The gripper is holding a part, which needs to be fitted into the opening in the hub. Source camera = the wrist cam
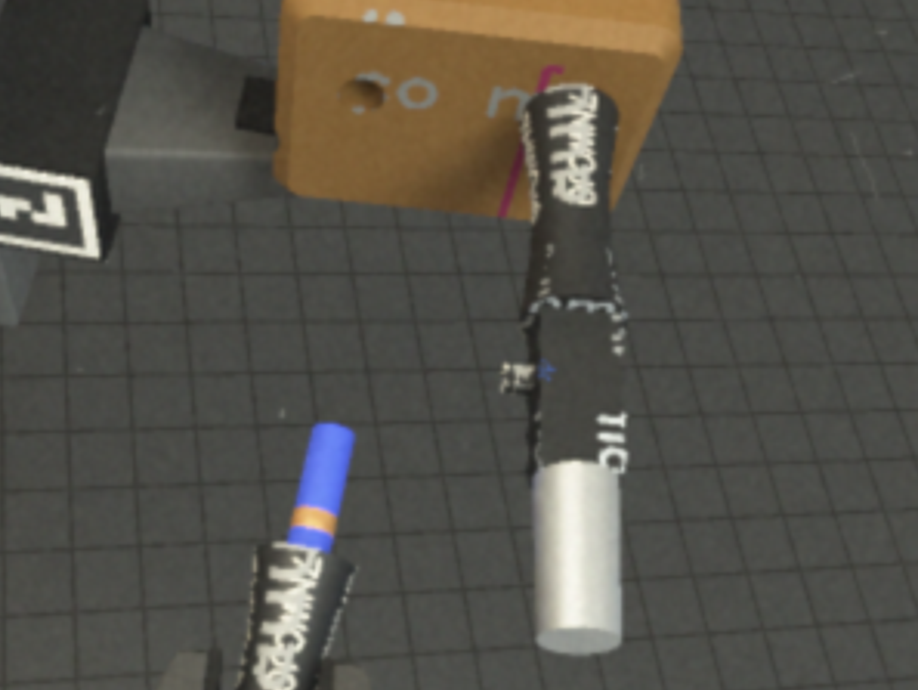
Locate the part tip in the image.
(334, 431)

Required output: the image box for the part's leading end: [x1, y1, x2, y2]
[313, 423, 354, 439]

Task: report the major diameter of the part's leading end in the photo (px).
42 px

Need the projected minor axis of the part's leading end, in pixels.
14 px

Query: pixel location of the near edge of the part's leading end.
(334, 424)

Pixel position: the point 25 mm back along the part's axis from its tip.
(280, 676)

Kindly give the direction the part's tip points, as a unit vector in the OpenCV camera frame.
[0.20, -0.92, 0.34]

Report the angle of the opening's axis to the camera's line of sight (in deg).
48°

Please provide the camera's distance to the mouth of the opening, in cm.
13.1 cm

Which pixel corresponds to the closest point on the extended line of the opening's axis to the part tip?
(340, 350)

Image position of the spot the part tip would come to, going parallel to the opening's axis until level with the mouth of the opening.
(353, 194)

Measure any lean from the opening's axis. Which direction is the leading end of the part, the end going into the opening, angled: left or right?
right

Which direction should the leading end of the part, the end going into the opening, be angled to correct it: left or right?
left

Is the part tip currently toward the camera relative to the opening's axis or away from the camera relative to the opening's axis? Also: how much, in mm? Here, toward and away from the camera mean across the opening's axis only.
Away, 15.7 mm

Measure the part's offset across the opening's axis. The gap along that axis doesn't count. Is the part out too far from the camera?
Yes

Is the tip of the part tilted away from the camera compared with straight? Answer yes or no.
no

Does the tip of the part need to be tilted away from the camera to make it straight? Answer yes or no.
yes
